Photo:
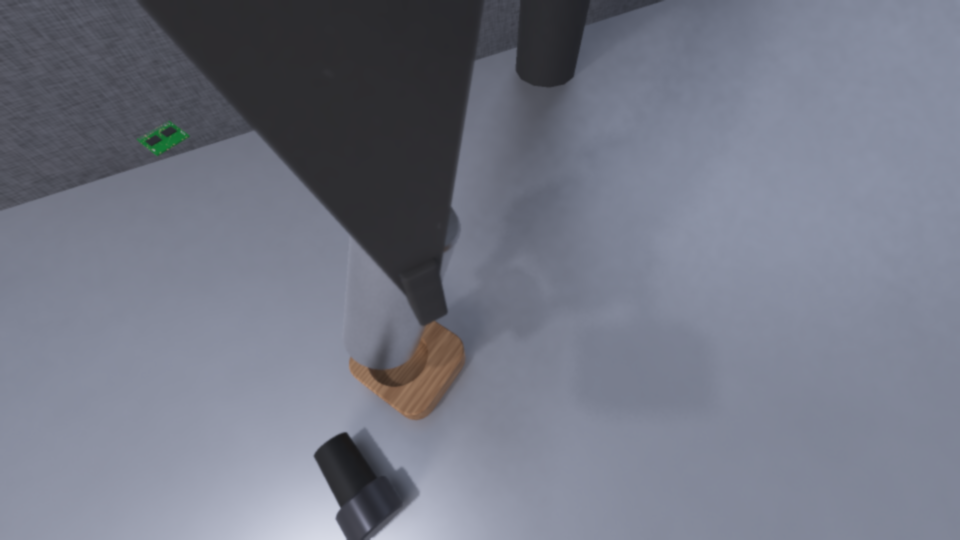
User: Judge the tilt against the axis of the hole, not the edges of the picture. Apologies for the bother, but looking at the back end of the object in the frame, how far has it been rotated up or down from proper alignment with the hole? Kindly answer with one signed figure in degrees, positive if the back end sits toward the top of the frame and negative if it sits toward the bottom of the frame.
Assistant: +11°
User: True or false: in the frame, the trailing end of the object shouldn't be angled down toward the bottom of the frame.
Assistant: False
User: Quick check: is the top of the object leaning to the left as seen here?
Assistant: No.
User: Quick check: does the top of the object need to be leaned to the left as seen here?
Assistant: Yes.
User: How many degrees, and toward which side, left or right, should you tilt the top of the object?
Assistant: 18 degrees, left
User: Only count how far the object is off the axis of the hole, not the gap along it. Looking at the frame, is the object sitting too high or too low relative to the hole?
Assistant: Too low
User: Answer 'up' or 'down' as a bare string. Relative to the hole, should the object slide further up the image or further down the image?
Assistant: up
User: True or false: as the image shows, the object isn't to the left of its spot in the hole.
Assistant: True
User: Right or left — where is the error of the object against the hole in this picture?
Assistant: Right
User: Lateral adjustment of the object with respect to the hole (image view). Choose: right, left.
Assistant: Left
